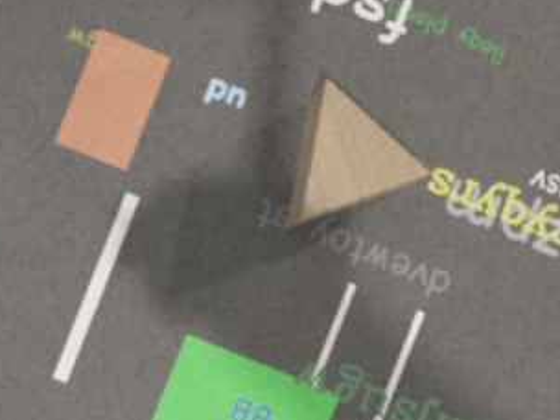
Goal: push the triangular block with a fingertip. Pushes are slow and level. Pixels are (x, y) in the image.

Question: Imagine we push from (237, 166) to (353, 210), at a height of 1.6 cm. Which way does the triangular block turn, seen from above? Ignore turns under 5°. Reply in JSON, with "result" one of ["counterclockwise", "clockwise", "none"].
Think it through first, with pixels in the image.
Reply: In the image, it goes mostly right.
The center of mass is at (342, 165).
The push's line passes below the center of mass.
Pushing right, below the center of mass, turns it counterclockwise.
Answer: {"result": "counterclockwise"}
